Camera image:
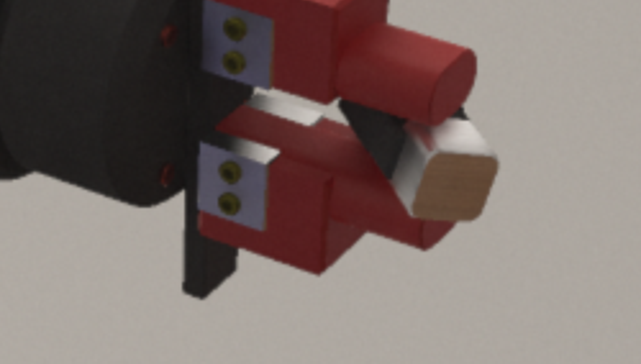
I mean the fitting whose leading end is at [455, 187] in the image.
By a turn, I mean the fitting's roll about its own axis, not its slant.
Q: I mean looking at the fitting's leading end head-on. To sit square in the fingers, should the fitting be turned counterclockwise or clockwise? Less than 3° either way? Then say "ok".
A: counterclockwise
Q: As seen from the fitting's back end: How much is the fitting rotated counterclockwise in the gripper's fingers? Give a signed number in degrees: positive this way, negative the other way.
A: 15
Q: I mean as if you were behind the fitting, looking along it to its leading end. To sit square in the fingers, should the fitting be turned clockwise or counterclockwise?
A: clockwise
